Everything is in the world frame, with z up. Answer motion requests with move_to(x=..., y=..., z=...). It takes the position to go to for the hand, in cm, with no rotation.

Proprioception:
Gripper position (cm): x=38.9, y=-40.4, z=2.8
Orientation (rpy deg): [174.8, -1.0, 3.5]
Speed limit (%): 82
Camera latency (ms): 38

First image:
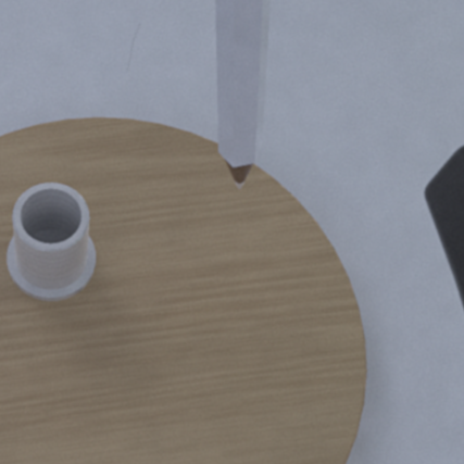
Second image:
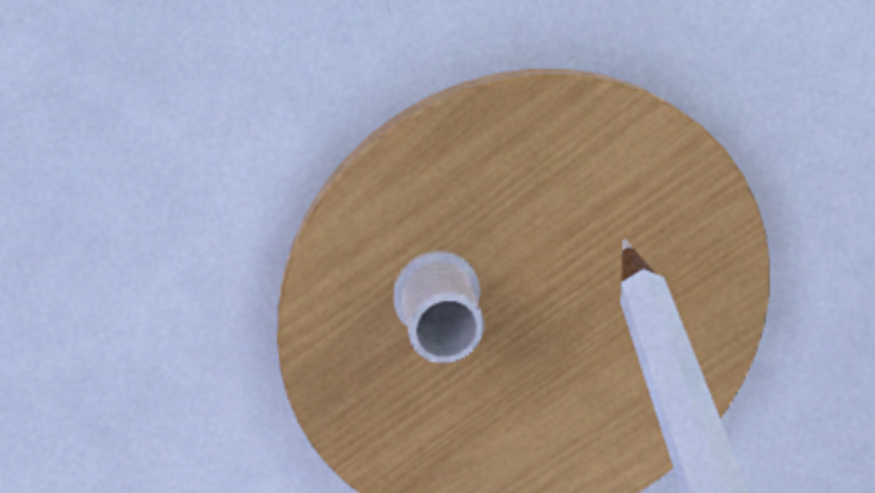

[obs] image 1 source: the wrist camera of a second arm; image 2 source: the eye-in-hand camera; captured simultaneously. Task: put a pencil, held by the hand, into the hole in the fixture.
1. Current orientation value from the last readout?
[174.8, -1.0, 3.5]
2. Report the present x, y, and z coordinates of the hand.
x=38.9, y=-40.4, z=2.8
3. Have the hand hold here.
move_to(x=38.9, y=-40.4, z=2.8)
